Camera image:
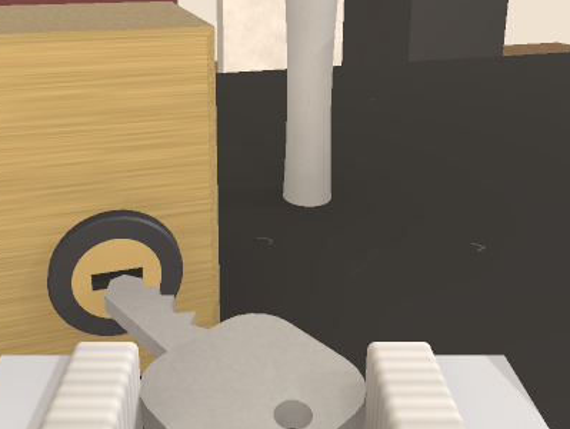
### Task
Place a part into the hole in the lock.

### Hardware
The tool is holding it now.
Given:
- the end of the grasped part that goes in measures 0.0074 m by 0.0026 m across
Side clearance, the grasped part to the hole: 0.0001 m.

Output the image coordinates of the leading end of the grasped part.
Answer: [118, 284]

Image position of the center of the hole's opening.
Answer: [117, 278]

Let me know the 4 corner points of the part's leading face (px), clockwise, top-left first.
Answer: [110, 280], [124, 274], [125, 289], [111, 295]

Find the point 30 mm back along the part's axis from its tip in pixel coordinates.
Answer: [251, 394]

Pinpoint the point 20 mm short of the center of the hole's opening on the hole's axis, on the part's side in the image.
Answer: [126, 369]

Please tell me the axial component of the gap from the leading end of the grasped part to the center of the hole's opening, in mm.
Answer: 2 mm

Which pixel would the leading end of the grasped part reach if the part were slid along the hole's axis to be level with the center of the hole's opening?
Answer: [117, 278]

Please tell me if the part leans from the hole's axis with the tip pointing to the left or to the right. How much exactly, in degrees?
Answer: left, 26 deg

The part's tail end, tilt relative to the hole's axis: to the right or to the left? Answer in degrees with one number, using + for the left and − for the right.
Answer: -26

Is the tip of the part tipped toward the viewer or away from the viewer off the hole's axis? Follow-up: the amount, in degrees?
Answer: away, 1 deg

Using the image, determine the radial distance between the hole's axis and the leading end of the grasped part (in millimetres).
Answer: 0 mm
